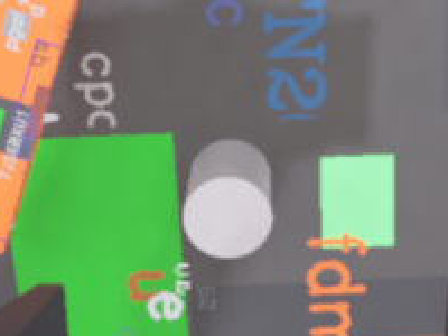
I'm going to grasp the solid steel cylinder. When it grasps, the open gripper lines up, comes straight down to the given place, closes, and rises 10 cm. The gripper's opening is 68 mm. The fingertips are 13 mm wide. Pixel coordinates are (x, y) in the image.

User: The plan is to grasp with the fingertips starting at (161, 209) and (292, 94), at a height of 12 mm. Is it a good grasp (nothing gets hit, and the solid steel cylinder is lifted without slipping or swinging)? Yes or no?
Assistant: Yes
